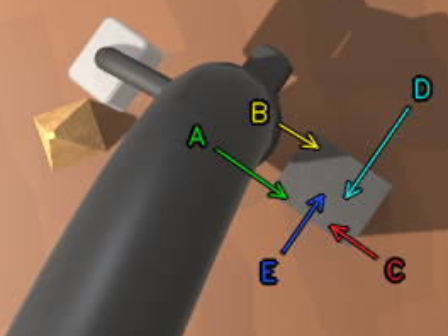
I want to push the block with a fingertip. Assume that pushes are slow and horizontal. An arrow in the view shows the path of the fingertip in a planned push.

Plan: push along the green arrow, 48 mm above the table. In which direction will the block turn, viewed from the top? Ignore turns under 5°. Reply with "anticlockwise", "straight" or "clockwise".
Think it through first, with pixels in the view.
The push goes from (216, 149) to (285, 196).
In the view, it goes mostly right.
The center of mass is at (330, 186).
The push's line passes below the center of mass.
Pushing right, below the center of mass, turns it counterclockwise.
Answer: anticlockwise
